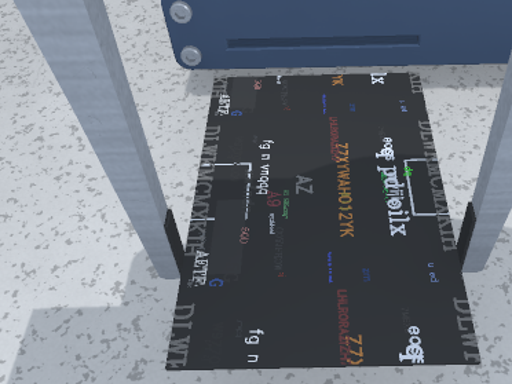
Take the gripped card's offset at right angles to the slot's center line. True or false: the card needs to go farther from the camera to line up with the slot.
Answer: True
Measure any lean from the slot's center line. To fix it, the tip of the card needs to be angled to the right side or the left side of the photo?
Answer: It needs to be angled to the right side.
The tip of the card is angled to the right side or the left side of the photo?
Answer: It is angled to the left side.
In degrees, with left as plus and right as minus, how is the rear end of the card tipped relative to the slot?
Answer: -2.3°
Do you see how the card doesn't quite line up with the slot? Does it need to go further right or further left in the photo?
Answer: It needs to go further right.
